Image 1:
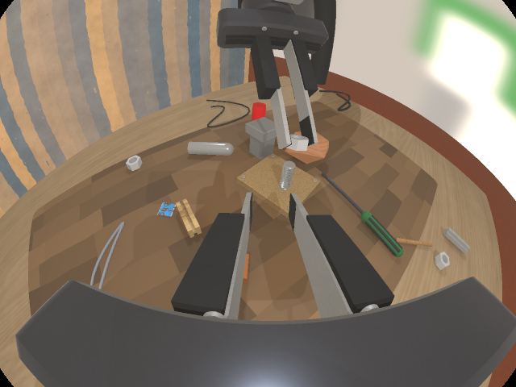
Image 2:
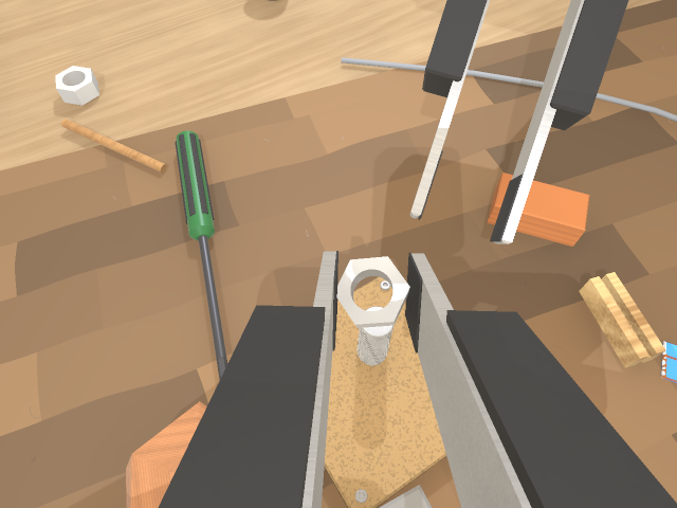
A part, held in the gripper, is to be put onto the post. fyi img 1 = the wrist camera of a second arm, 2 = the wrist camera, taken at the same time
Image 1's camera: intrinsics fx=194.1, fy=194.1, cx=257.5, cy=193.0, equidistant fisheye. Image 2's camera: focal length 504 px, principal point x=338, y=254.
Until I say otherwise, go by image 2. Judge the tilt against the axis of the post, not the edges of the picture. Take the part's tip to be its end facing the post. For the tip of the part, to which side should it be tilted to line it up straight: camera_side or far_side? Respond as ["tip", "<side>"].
["tip", "camera_side"]
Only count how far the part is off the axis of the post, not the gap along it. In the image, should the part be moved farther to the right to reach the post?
Yes
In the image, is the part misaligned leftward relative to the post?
Yes
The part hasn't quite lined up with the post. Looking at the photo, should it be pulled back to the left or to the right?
It should be pulled back to the right.
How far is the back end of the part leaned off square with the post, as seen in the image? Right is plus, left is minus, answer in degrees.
-4°
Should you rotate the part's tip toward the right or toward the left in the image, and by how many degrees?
Toward the left, 4°
